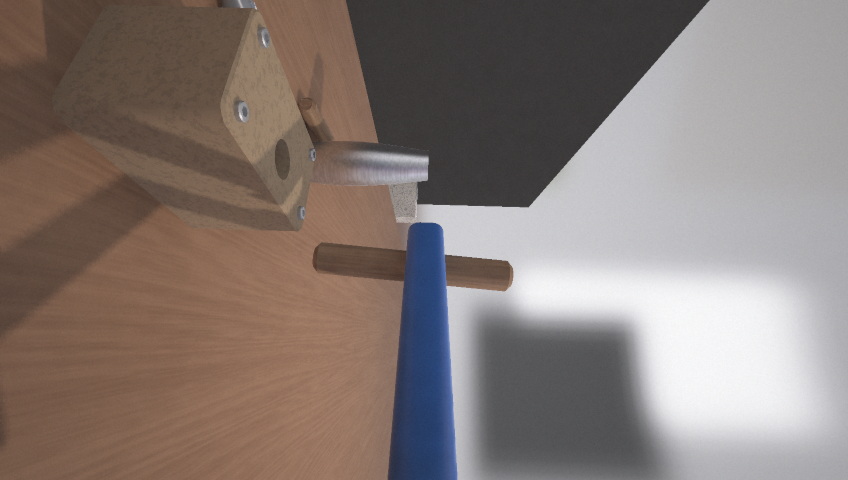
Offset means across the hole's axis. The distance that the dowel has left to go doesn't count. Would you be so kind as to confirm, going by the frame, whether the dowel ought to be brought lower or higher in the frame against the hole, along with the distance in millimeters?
Higher, 30 mm
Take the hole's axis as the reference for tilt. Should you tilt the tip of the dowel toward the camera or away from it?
away
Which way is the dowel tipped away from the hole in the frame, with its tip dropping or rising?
rising
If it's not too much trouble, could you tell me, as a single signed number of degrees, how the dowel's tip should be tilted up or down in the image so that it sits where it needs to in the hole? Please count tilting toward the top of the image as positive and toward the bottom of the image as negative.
-4°
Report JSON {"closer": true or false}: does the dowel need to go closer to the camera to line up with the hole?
{"closer": true}
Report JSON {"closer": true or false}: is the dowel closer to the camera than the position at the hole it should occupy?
{"closer": false}
